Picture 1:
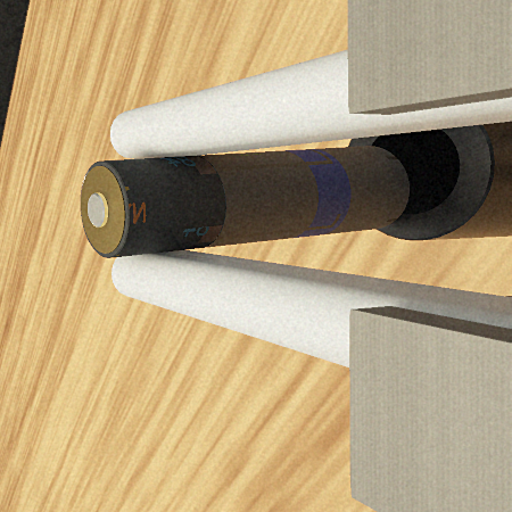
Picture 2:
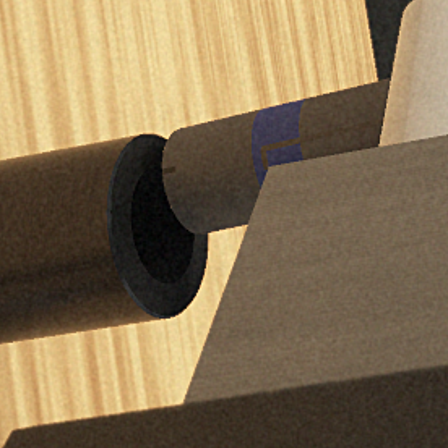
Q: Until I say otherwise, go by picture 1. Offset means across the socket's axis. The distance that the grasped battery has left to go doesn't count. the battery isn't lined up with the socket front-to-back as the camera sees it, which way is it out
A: back, away from the camera
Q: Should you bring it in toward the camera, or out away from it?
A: In toward the camera
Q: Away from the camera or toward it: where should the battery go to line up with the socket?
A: Toward it
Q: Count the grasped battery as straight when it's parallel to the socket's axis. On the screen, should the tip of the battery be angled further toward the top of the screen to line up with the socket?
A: No
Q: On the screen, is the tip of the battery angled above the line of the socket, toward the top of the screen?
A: Yes
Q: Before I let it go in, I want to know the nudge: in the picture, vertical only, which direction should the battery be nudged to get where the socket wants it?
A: Up
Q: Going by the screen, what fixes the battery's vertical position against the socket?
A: Bring it higher
